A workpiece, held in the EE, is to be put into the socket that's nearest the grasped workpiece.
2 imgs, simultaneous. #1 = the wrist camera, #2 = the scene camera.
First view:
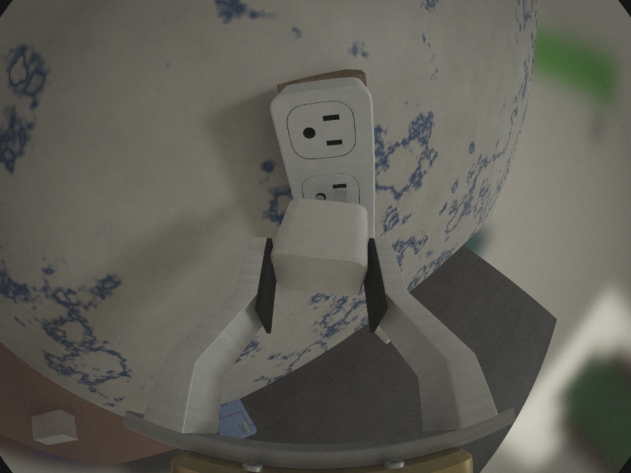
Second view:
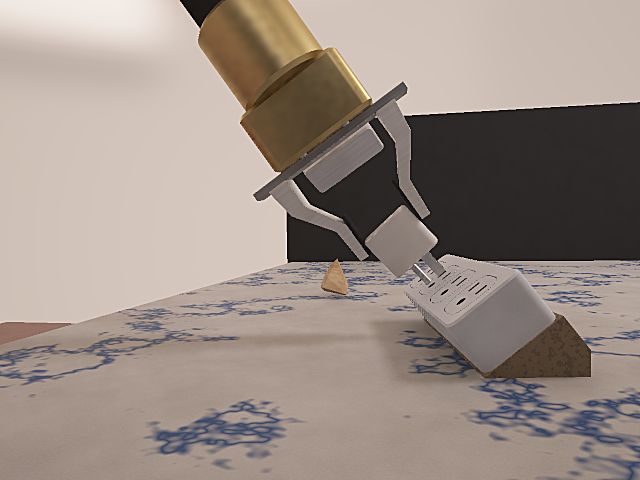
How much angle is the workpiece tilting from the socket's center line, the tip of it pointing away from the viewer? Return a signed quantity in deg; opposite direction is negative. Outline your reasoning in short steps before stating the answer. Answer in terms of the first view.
If it were straight, the workpiece would be seen about 37° from end-on
It's seen about 37° from end-on
Its back end leans 37 - 37 = 0°
So: 0

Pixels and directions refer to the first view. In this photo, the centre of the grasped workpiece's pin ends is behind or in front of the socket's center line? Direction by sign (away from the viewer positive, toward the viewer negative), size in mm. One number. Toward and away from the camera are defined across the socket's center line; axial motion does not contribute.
0.0

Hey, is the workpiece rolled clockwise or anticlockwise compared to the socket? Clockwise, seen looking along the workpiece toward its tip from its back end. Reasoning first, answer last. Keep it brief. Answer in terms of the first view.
Across its tip, its midline runs from (315, 197) to (345, 200)
Matched to the socket, that would run from (316, 199) to (345, 198)
So it's rolled about 9° clockwise
So: Clockwise

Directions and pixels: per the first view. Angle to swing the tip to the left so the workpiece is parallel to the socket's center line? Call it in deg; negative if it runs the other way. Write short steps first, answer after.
Tip at (330, 199)
50 mm back along its center line: (317, 274)
If it were straight, that would be at (329, 275)
The difference has a component of 11.2 px to the left
At about 2.52 px/mm, that's 11.2 / 2.52 = 4.4 mm
Its back end leans asin(4.4 / 50) = 5° that way, so its tip points to the right
So: 5
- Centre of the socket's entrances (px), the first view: (331, 196)
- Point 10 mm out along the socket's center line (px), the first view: (331, 207)
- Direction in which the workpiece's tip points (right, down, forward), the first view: [0.15, -0.71, 0.69]
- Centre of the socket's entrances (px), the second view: (438, 279)
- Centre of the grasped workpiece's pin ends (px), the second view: (435, 277)
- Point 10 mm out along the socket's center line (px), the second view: (429, 268)
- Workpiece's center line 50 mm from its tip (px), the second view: (384, 224)
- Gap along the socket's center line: 2.5 mm
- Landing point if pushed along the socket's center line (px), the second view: (438, 280)
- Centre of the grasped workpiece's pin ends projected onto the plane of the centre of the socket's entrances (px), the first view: (330, 196)
